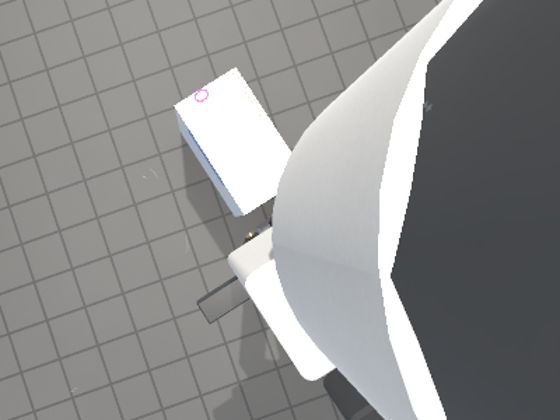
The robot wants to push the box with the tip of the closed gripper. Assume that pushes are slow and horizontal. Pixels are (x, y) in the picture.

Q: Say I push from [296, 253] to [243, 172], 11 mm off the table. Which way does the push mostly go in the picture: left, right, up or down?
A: up

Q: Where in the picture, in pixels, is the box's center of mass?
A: [235, 150]

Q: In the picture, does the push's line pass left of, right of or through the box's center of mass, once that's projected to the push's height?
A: Through it

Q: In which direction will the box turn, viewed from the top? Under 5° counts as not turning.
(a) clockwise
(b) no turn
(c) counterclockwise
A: b
